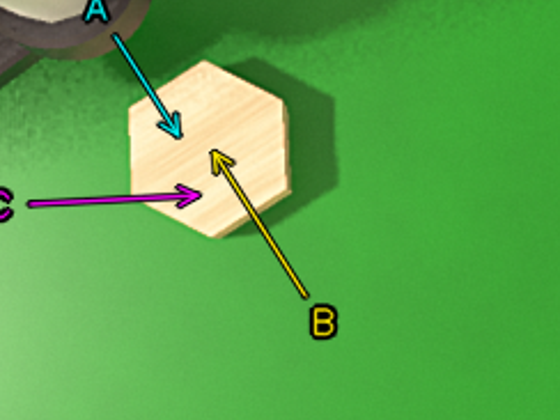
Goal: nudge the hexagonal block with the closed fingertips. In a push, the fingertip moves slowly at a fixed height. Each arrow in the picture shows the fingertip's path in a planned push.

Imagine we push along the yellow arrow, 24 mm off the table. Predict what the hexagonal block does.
It slides along with almost no turn.
